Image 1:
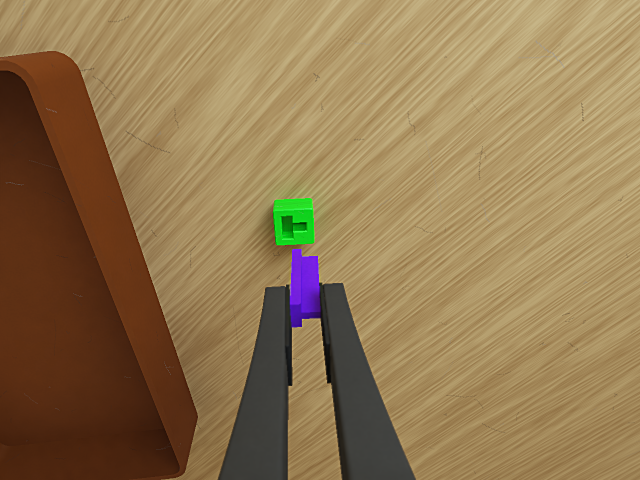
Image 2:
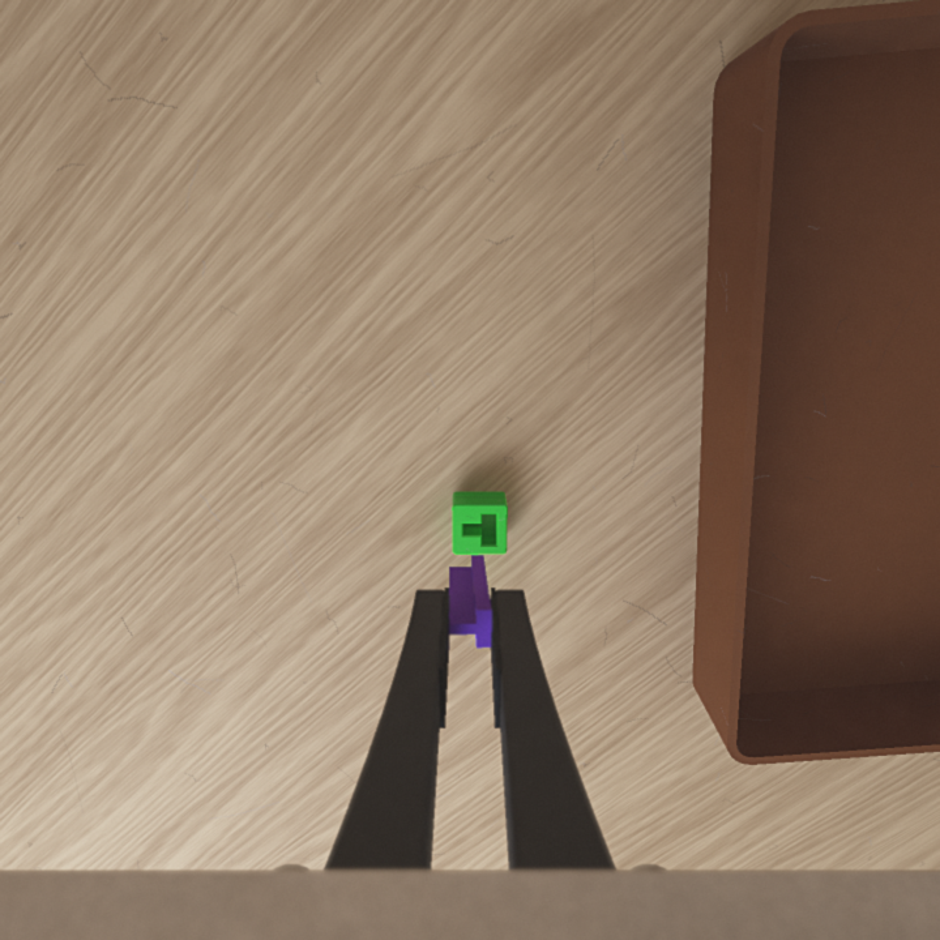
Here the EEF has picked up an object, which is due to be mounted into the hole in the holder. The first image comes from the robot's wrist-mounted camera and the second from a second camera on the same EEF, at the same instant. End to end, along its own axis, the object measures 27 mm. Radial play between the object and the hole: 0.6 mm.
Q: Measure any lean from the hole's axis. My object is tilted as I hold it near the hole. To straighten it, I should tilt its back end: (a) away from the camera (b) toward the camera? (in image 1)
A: b

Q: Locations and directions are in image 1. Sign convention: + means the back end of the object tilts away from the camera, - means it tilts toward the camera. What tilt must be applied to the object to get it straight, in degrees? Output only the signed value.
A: -3.4

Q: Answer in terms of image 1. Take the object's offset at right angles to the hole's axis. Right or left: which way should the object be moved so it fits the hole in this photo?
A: left
